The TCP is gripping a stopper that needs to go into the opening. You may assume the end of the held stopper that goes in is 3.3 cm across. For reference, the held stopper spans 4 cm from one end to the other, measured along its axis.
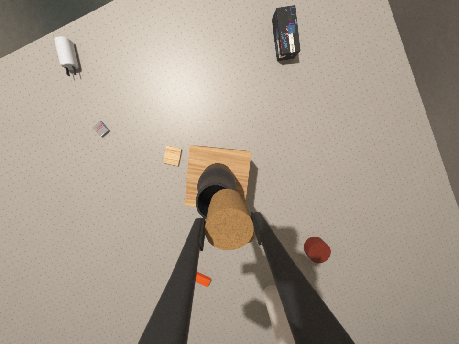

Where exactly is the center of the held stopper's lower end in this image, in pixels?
[226, 203]
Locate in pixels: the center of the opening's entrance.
[215, 202]
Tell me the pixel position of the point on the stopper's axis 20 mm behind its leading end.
[227, 215]
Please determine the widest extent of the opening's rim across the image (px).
35
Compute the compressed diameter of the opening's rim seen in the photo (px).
34
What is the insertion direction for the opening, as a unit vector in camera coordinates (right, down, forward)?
[-0.04, -0.13, 0.99]
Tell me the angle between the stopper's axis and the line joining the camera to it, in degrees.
28
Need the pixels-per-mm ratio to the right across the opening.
1.1
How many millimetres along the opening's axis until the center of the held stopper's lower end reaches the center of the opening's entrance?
Can't tell exactly from this far: probably 0 to 17 mm. A closer look would settle it.
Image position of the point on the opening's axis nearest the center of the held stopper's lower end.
[215, 206]
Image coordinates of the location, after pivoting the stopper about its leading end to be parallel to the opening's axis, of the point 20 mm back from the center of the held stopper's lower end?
[227, 210]
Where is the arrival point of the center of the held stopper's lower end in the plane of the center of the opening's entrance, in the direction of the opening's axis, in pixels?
[226, 199]
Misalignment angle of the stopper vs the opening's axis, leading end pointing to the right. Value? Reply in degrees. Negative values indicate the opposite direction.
-1
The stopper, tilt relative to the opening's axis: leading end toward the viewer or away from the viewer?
Toward
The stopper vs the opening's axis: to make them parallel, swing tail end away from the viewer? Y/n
No
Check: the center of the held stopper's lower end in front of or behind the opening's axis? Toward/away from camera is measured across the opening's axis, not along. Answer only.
In front
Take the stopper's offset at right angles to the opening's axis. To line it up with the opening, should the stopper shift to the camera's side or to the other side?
the other side
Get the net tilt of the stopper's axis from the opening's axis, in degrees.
12
